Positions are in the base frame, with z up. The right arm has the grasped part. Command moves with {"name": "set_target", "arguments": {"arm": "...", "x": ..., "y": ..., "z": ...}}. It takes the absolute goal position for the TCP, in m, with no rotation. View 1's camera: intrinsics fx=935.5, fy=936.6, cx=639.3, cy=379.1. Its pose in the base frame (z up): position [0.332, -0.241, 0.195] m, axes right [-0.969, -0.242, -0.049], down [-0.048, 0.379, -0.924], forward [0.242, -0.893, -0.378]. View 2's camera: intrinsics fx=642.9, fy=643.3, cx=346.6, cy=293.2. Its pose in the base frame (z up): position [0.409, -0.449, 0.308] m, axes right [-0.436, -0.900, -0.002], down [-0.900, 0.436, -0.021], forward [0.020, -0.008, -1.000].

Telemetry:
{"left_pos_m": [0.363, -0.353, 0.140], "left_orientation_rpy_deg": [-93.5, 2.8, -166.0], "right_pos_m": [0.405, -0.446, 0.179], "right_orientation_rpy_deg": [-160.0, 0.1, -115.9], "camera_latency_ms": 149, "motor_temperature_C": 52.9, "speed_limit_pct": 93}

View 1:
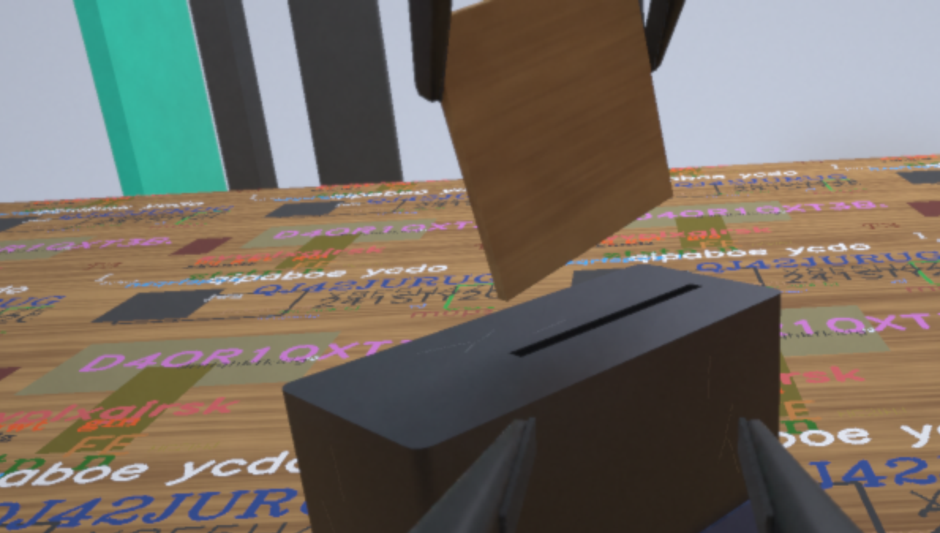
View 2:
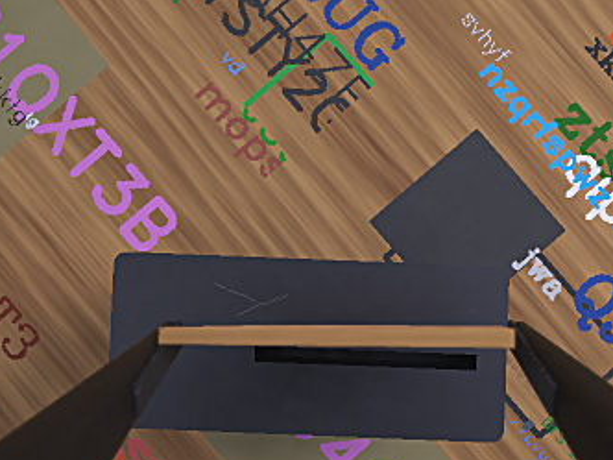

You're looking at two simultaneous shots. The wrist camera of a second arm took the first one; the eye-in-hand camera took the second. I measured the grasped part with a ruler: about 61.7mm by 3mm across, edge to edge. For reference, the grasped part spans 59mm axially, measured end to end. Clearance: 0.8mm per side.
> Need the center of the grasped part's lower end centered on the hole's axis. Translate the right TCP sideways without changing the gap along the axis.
{"name": "set_target", "arguments": {"arm": "right", "x": 0.399, "y": -0.440, "z": 0.179}}
